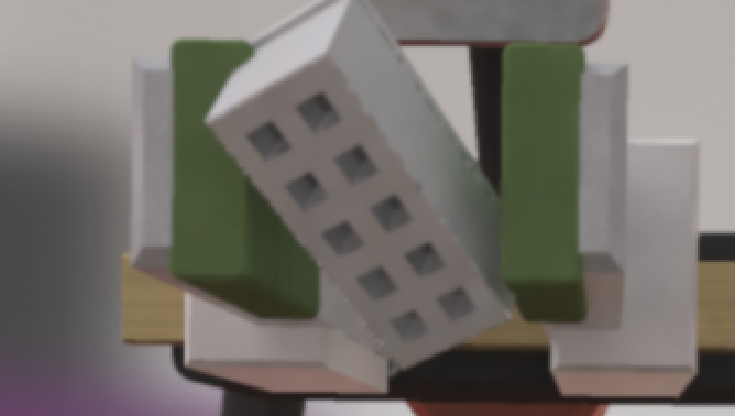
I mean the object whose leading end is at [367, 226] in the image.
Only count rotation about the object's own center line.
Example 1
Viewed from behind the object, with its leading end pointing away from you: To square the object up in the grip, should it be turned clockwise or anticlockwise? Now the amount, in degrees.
anticlockwise, 29 deg
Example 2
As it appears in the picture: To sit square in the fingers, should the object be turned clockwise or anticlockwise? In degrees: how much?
clockwise, 29 deg
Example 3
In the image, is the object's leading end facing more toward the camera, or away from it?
toward
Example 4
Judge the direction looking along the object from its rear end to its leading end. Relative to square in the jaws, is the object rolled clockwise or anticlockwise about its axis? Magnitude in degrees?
clockwise, 29 deg
